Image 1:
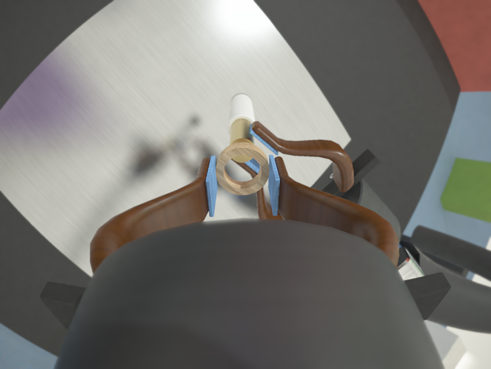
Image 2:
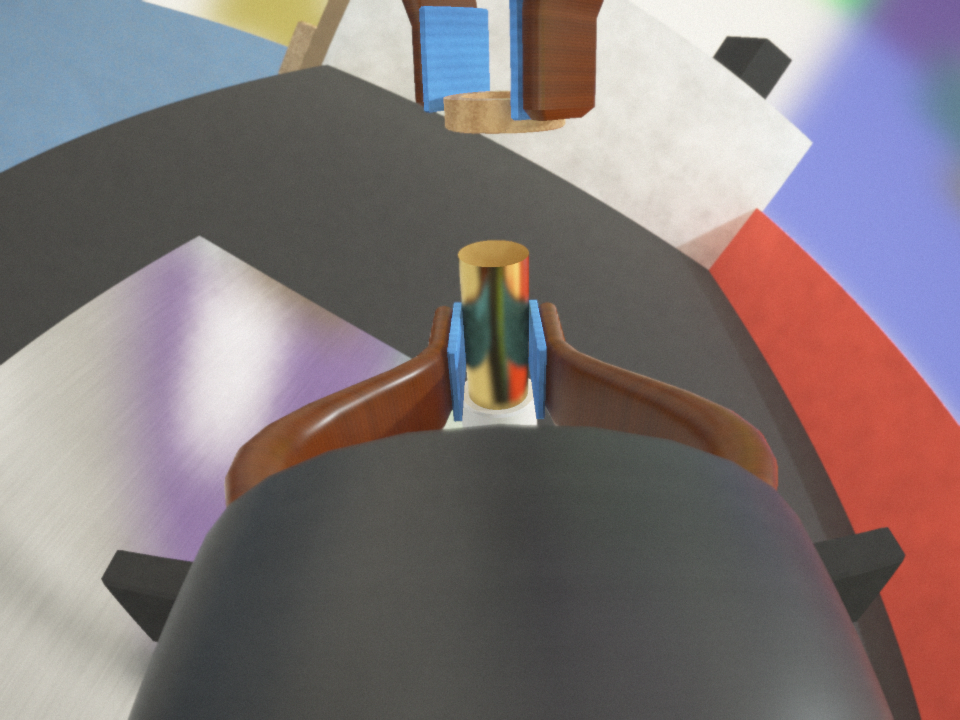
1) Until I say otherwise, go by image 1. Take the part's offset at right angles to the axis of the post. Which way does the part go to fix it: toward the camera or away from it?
Away from the camera, 4.3 mm.
